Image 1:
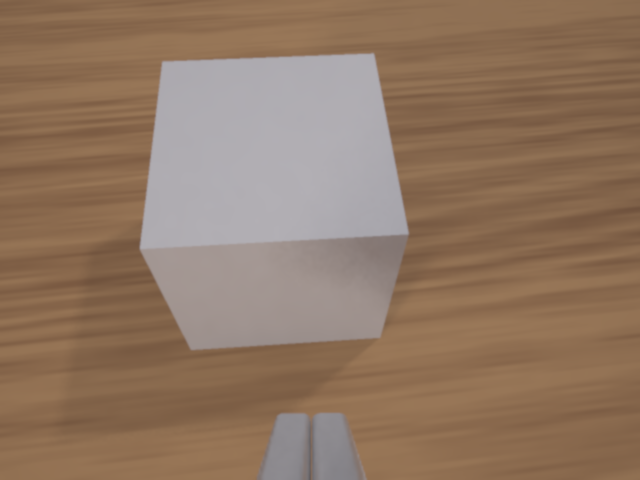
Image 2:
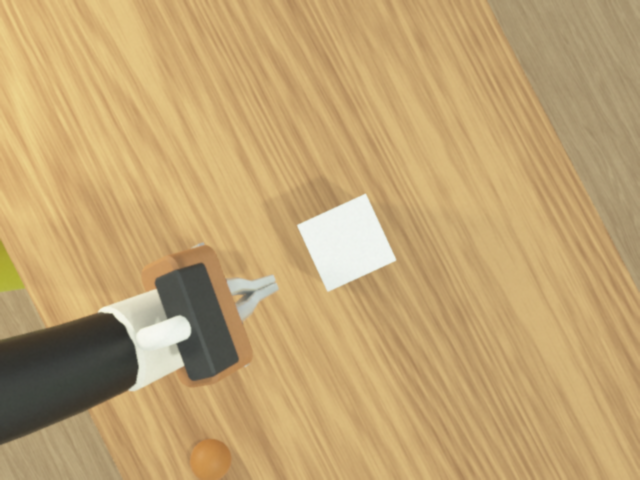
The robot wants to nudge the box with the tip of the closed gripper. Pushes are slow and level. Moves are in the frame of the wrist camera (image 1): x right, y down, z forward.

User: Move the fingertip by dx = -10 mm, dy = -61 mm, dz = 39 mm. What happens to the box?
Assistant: It slides along with almost no turn.

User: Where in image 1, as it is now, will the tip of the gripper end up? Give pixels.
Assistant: [278, 176]

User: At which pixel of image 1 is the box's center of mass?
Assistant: [278, 208]

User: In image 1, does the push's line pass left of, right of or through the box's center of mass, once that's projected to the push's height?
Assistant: Through it
